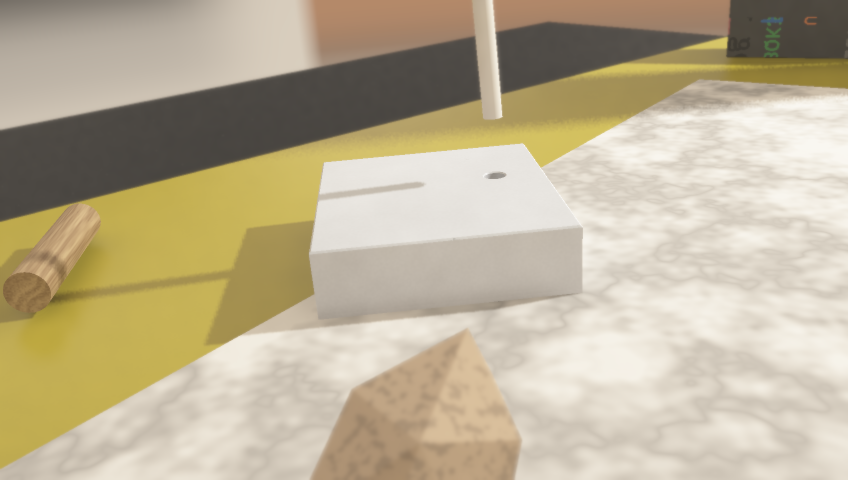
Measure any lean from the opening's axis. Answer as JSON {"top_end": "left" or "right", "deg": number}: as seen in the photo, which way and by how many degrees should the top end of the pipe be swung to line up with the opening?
{"top_end": "right", "deg": 3}
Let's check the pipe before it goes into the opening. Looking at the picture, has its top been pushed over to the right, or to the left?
Left
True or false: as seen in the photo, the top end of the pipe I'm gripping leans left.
True
